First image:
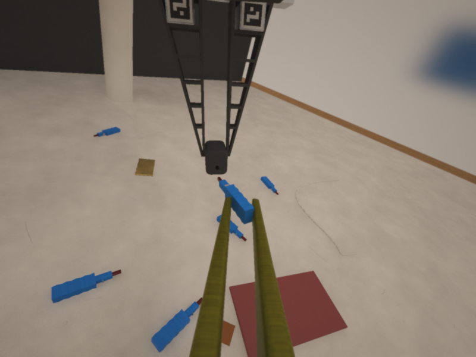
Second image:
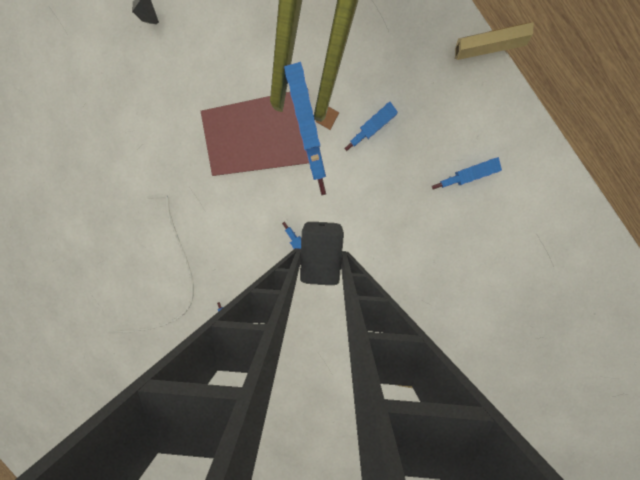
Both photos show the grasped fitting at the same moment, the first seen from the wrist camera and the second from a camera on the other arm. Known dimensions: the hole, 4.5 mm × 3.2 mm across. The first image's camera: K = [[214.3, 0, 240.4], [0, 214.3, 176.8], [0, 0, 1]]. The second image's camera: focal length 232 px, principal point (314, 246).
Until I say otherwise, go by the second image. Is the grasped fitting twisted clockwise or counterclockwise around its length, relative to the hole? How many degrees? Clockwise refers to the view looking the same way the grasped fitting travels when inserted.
Can't tell exactly from this view: somewhere between 29.0° clockwise and 28.0° counterclockwise. I'd look again from closer, or from another side.
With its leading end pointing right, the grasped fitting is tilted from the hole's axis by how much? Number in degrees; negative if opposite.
17.2
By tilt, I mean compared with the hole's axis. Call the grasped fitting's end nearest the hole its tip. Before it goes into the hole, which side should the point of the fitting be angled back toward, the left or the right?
It should be angled back toward the left.
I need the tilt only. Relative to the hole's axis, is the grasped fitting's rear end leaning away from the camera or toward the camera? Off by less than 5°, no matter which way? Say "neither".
neither
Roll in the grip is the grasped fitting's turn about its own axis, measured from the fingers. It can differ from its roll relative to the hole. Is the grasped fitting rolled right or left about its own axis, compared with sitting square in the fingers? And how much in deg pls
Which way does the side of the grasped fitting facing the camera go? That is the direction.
Can't tell exactly from this view: probably between 17.0° left and 39.0° right. A closer look or another angle would help.
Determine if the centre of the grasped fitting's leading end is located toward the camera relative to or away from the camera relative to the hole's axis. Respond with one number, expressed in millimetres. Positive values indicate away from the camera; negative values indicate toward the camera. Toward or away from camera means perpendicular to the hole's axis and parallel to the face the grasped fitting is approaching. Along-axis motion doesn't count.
2.4
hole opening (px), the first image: (217, 167)
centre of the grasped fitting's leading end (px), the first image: (218, 178)
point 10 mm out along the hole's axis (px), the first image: (218, 173)
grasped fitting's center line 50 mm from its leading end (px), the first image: (247, 214)
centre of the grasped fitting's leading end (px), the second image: (323, 194)
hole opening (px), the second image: (322, 224)
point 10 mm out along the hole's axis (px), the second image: (323, 204)
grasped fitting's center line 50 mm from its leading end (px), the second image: (295, 75)
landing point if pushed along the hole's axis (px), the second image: (322, 223)
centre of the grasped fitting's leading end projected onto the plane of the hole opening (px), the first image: (217, 170)
